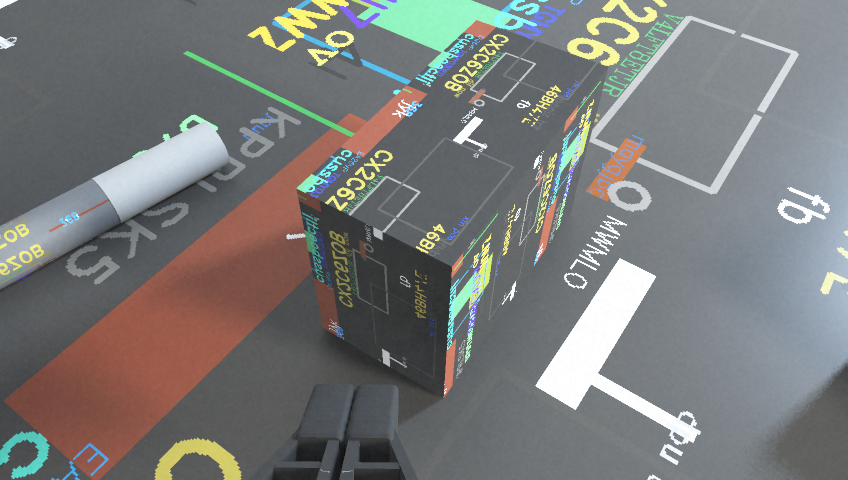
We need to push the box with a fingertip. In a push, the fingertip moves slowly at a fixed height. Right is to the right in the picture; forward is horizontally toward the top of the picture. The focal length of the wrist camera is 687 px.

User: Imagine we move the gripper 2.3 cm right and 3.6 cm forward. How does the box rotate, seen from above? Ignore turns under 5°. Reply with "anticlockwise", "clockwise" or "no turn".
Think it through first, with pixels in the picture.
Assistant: The push goes from [356, 423] to [464, 282].
In the picture, it goes mostly up.
The center of mass is at [460, 201]. Projected to the push's height, it's at [462, 179].
The push's line passes right of the center of mass.
Pushing up, right of the center of mass, turns it counterclockwise.
Answer: anticlockwise
